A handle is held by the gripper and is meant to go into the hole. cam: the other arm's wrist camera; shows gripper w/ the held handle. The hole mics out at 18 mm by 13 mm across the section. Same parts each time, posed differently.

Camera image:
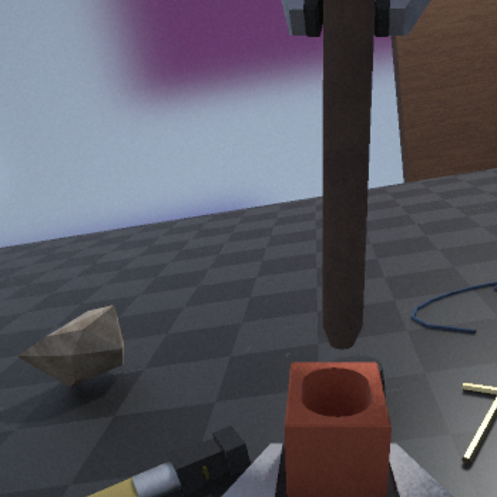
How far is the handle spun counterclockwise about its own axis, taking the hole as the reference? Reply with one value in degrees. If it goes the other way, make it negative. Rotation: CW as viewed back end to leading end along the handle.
0
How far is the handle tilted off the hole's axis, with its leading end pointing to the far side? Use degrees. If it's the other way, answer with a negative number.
0
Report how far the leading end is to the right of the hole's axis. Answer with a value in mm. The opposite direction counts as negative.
1
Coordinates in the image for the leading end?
(341, 340)

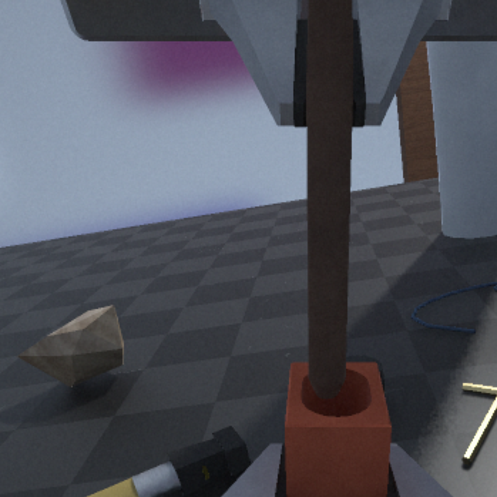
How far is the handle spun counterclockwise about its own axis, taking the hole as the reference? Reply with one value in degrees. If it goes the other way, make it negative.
0
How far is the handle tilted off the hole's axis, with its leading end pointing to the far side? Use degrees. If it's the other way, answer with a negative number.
0
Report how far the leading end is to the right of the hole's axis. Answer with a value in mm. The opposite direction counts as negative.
-2
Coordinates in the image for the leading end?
(326, 389)

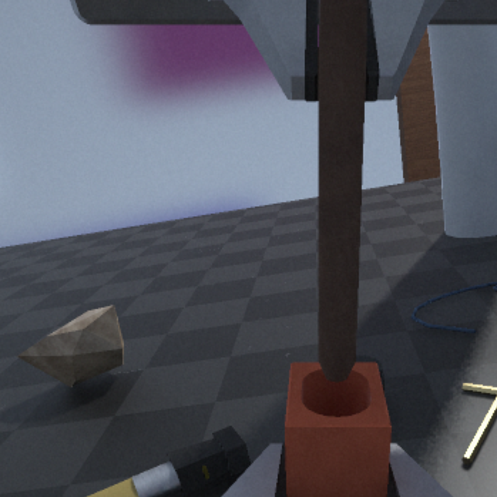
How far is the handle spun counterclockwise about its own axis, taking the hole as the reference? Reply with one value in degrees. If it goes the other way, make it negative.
0
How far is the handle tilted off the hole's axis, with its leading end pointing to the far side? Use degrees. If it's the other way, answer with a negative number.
0
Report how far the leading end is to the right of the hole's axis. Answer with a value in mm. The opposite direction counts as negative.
0
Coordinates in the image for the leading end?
(336, 372)

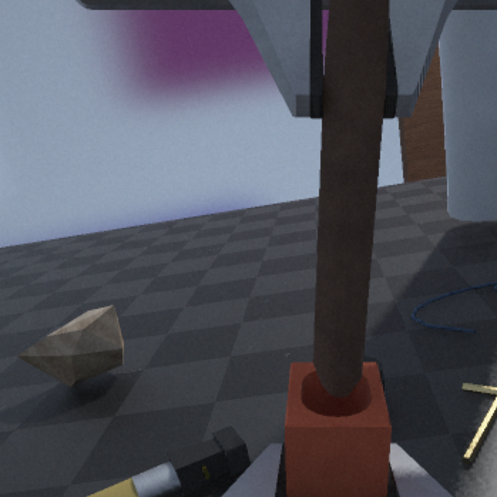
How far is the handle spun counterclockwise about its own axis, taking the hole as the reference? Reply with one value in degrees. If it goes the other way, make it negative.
24
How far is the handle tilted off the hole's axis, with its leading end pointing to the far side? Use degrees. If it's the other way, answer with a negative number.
0
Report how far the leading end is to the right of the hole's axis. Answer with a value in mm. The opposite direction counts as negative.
0
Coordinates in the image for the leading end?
(335, 387)

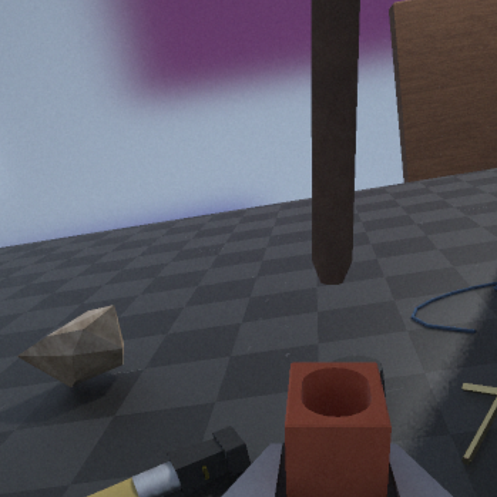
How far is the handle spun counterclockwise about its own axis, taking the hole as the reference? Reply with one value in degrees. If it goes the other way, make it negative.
0
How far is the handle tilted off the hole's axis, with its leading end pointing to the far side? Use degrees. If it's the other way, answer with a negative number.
0
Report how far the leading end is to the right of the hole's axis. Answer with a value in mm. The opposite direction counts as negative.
-1
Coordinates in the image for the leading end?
(331, 278)

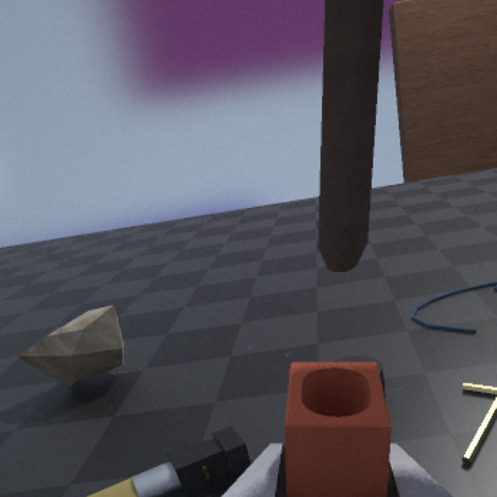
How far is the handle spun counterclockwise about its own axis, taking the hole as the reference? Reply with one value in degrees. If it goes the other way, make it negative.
-25
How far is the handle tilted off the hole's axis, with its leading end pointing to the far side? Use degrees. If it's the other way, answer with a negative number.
-1
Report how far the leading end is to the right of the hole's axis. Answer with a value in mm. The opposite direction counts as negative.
1
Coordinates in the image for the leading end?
(342, 266)
